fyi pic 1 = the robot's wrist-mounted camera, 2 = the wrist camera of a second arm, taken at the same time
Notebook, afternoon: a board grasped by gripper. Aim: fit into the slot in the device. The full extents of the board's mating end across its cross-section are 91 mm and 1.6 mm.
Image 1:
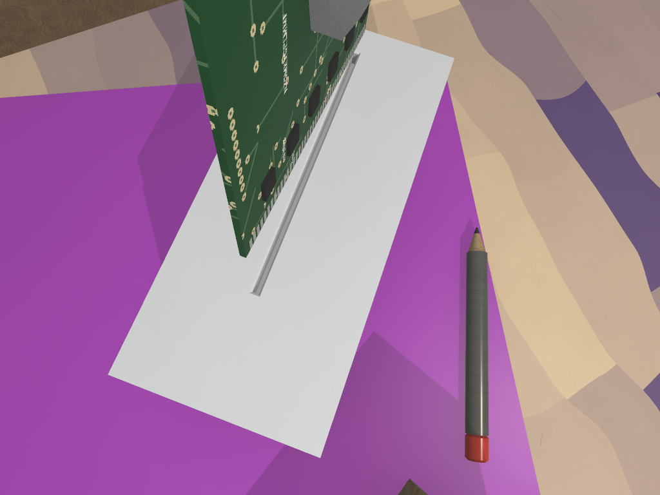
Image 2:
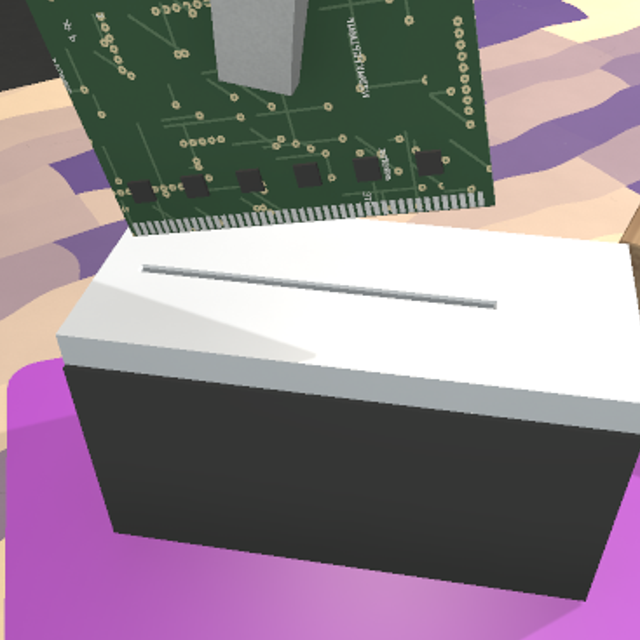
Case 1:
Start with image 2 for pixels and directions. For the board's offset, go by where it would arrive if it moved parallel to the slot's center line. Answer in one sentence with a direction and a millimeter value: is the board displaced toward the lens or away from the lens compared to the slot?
It is displaced 0.9 mm away from the lens.
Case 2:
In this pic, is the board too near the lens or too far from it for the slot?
Too far
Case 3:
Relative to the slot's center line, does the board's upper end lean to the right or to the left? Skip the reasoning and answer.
left
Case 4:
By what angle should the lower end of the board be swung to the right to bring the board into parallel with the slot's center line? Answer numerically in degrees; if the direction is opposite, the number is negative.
-12
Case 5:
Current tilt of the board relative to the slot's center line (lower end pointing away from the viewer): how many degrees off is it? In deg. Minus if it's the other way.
-2
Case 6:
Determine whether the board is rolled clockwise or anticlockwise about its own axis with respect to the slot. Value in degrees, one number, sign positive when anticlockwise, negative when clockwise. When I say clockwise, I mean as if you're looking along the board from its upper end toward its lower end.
-1
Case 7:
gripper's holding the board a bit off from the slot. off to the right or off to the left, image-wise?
to the left
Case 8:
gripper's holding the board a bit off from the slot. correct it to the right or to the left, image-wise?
to the right
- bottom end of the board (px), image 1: (313, 124)
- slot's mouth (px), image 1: (310, 161)
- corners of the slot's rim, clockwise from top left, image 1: (351, 55), (357, 57), (260, 288), (254, 285)
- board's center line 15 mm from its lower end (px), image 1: (316, 81)
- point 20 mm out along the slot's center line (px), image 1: (309, 127)
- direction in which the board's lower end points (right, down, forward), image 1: [-0.08, 0.47, 0.88]
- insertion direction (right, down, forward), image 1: [-0.03, 0.28, 0.96]
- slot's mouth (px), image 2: (313, 285)
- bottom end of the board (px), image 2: (303, 220)
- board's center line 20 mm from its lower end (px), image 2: (282, 145)
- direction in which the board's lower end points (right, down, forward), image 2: [0.21, 0.74, 0.64]
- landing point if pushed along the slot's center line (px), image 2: (306, 284)
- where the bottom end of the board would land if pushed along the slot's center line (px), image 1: (313, 156)
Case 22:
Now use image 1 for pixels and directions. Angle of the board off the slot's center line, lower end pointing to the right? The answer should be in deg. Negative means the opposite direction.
-3
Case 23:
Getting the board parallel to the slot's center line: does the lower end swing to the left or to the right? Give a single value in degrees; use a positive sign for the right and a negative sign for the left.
3
